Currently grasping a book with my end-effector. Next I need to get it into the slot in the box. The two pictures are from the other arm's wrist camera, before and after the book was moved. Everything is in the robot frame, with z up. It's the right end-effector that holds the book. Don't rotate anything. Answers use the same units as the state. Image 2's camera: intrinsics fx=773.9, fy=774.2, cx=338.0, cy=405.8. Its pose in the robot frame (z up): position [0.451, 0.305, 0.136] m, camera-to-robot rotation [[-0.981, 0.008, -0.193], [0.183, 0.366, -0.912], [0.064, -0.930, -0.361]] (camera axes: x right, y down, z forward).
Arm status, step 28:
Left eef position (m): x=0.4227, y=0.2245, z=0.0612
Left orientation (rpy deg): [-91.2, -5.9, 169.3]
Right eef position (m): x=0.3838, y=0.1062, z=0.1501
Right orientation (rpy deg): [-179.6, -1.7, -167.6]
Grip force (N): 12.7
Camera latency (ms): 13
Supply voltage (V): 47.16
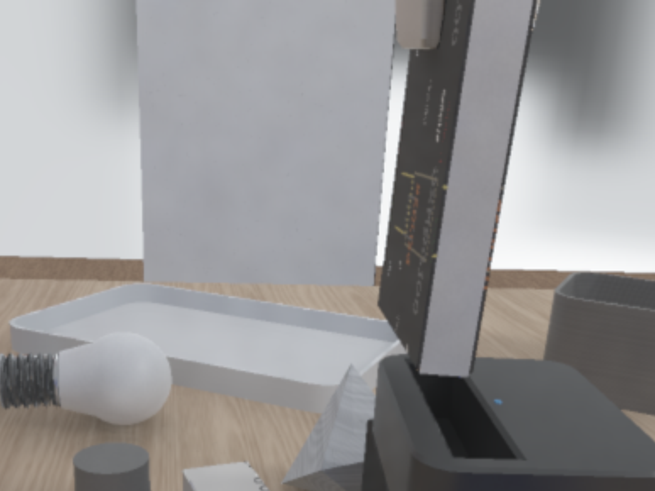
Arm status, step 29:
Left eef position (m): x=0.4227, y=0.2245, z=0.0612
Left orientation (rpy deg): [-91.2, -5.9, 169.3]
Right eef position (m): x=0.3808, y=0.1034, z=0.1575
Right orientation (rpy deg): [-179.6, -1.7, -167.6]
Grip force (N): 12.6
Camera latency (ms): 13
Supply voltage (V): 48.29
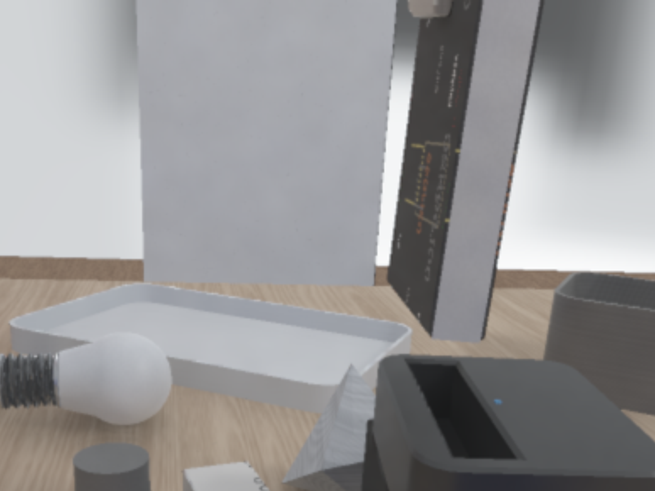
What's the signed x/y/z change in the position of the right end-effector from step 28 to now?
x=-0.0030, y=-0.0028, z=0.0074

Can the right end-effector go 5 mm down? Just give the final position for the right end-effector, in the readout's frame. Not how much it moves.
x=0.3808, y=0.1034, z=0.1525

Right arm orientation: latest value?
[-179.6, -1.7, -167.6]
